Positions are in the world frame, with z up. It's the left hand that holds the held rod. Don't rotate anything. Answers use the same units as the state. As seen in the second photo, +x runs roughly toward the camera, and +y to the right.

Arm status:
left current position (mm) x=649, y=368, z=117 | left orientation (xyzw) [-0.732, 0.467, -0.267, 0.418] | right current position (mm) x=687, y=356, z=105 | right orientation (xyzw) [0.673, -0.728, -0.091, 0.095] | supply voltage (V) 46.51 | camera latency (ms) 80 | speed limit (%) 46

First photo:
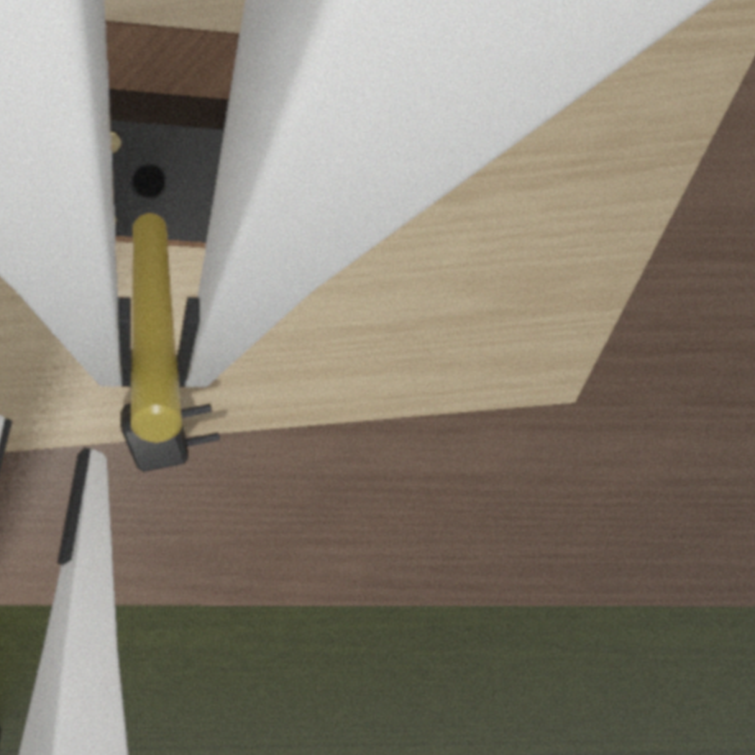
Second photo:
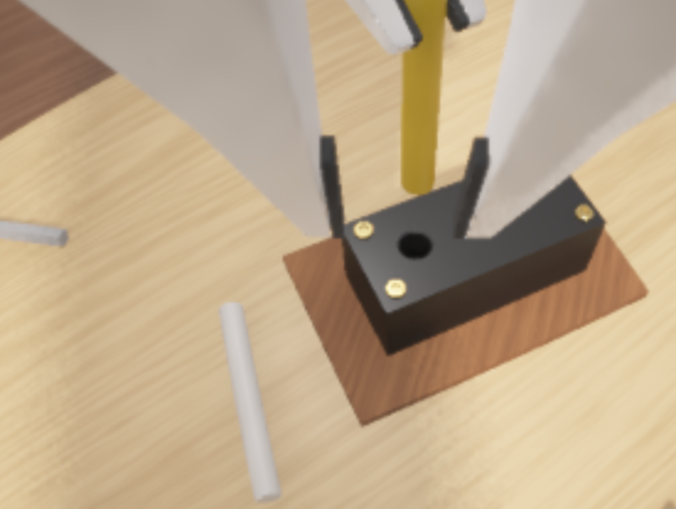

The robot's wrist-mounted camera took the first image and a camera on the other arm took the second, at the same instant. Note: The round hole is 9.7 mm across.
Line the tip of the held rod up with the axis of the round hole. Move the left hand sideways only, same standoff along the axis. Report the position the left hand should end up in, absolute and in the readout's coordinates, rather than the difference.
x=649, y=368, z=117

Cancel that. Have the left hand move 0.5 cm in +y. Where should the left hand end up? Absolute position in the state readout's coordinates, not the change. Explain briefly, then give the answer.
Now at x=649, y=368, z=117
Move by x=0, y=5, z=0
x: 649 + 0 = 649
y: 368 + 5 = 373
z: 117 + 0 = 117
Answer: x=649, y=373, z=117

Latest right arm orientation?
[0.673, -0.728, -0.091, 0.095]
